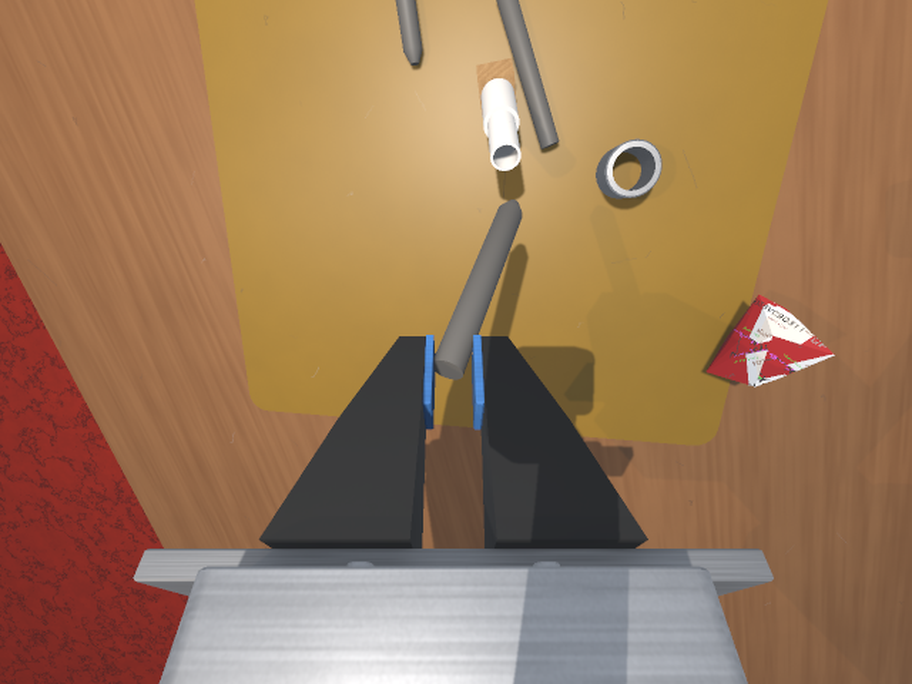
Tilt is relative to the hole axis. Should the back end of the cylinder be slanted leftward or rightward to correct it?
It should be slanted rightward.
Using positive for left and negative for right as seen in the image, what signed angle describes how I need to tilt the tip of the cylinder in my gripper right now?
18.6°
